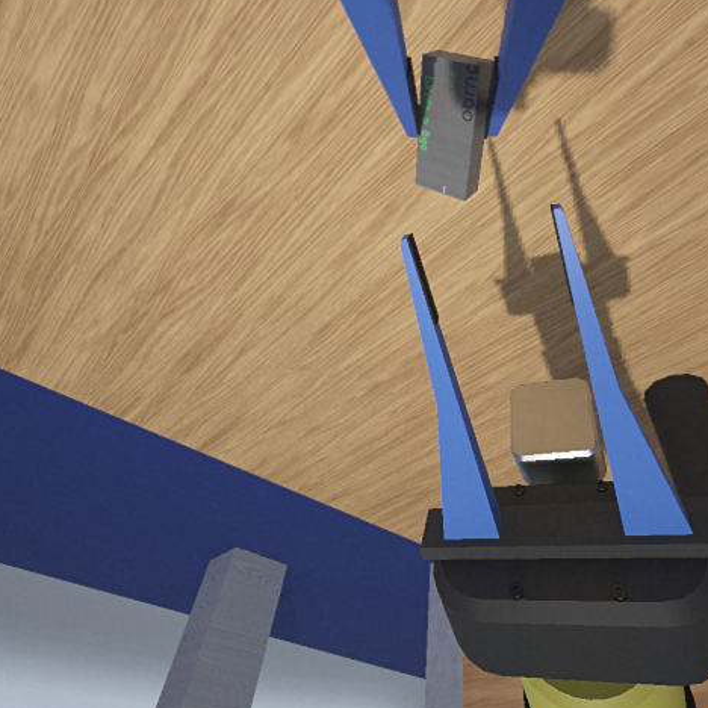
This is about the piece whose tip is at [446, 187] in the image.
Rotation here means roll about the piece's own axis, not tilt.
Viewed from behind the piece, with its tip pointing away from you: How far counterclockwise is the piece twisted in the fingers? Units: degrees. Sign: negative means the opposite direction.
-29
